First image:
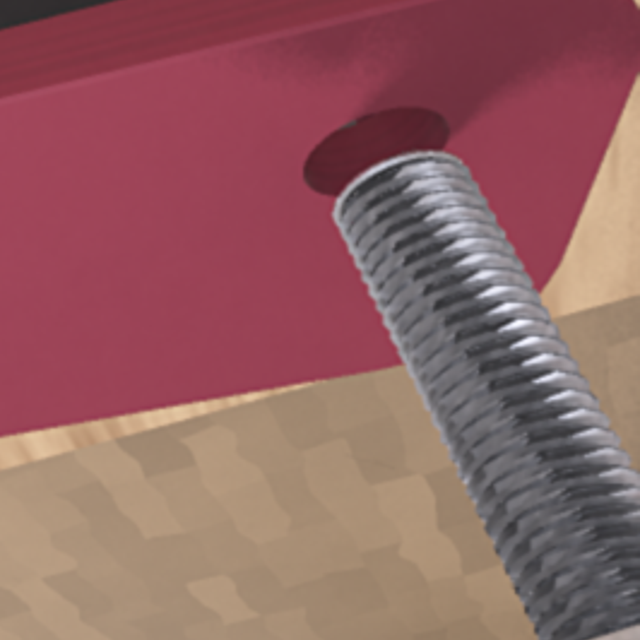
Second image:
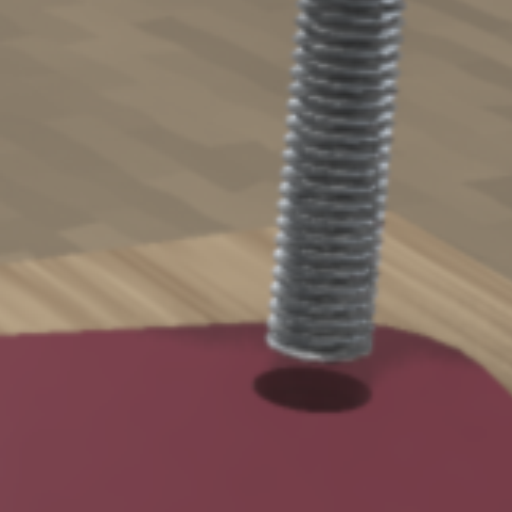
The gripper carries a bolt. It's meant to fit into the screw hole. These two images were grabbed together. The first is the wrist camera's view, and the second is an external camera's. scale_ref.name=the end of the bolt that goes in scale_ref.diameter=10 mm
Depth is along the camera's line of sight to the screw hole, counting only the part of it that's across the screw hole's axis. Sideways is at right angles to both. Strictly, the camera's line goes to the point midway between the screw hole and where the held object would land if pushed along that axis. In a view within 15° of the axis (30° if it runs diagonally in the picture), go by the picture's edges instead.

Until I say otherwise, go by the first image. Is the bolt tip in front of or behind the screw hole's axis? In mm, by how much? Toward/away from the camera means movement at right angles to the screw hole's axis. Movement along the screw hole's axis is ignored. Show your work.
The first image: tip at [396, 189], screw hole at [374, 153]
The second image: tip at [318, 347], screw hole at [311, 389]
Let g be the gap along the axis, d the offset away from the first image's camera, and s the offset to the right in the first image
s ≈ 0.4 mm
In the first image it looks 3.4 mm out along the axis: 0.82 g + 0.58 d = 3.4
In the second image it looks 4.0 mm out along the axis: 0.93 g - 0.29 d + 0.25 s = 4.0
Solving: g = 4.2 mm, d = 0.0 mm
So: 0.0 mm
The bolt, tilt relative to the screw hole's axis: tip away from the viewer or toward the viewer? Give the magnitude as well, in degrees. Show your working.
If it were straight, the bolt would be seen about 56° from end-on
It's seen about 55° from end-on
Its back end leans 56 - 55 = 1° toward the viewer, so its tip points away from the viewer
So: 1 degree away
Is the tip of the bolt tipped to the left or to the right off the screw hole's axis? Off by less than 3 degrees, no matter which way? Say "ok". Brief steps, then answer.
Tip at [396, 189]
30 mm back along its center line: [559, 500]
If it were straight, that would be at [541, 510]
The difference has a component of 20.6 px to the right
At about 17.01 px/mm, that's 20.6 / 17.01 = 1.2 mm
Its back end leans asin(1.2 / 30) = 2° that way, so its tip points to the left
So: ok
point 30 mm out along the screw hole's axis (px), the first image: [512, 461]
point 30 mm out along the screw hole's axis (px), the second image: [336, 81]
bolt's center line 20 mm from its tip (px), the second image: [338, 139]
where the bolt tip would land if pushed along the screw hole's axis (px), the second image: [315, 388]
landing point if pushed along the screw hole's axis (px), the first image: [379, 151]
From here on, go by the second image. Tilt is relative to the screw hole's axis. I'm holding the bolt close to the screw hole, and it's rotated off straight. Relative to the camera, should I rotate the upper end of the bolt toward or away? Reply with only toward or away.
toward
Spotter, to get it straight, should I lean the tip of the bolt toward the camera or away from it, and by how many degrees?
Away from the camera, 2°
